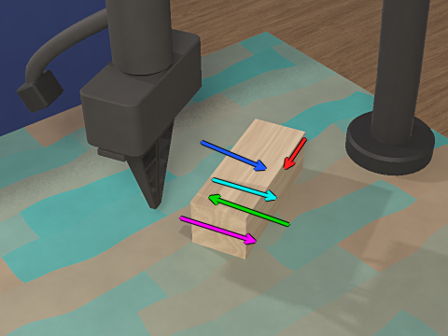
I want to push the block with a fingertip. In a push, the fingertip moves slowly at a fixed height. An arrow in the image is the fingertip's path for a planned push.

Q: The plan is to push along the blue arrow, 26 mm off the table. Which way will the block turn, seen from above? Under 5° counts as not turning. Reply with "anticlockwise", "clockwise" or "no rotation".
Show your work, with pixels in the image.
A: The push goes from (202, 142) to (264, 168).
In the image, it goes mostly right.
The center of mass is at (250, 185).
The push's line passes above the center of mass.
Pushing right, above the center of mass, turns it clockwise.
Answer: clockwise
